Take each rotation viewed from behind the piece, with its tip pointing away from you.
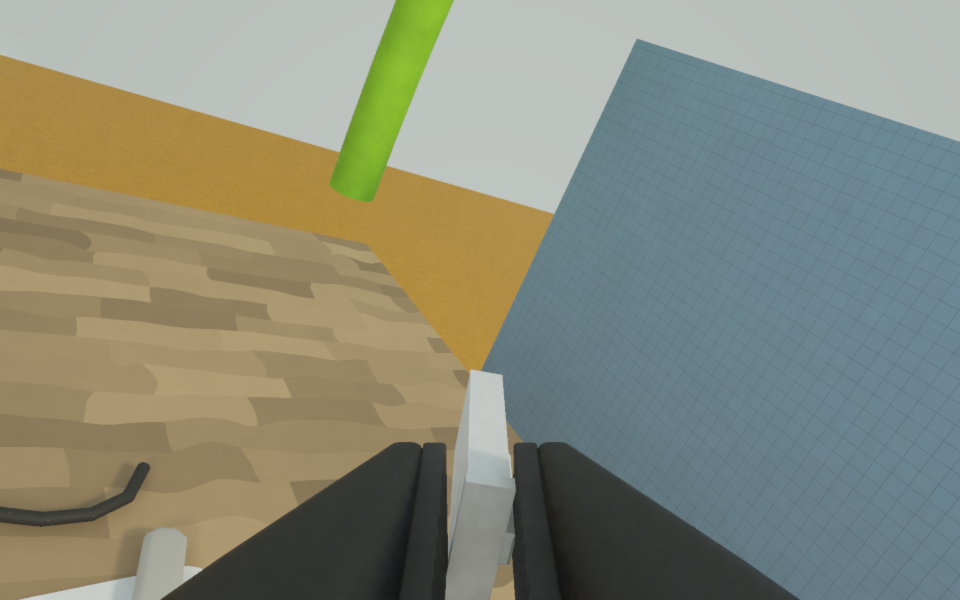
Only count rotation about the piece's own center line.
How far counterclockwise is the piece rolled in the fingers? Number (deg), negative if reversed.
-10.7
